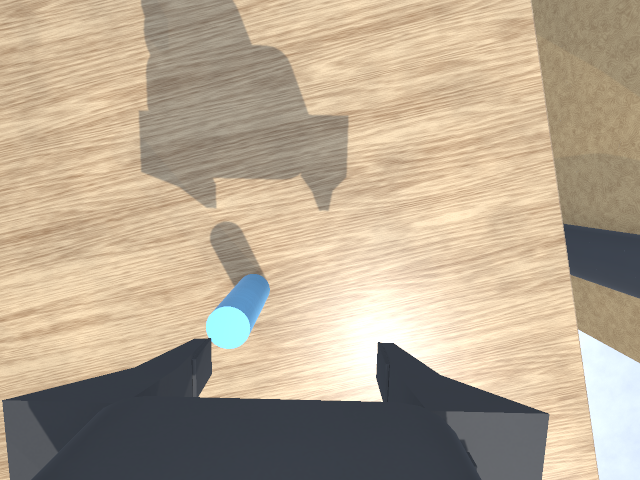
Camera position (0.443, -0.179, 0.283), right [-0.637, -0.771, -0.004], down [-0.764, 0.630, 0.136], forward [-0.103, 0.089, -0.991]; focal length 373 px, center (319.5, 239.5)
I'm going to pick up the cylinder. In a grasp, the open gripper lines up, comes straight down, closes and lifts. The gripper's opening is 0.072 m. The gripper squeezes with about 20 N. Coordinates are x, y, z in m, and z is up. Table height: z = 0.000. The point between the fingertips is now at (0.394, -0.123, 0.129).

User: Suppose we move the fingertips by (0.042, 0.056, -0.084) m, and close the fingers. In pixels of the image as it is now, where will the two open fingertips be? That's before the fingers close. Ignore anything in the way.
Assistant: (143, 303) and (252, 306)

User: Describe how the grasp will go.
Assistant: A finger hits the cylinder on the way in.
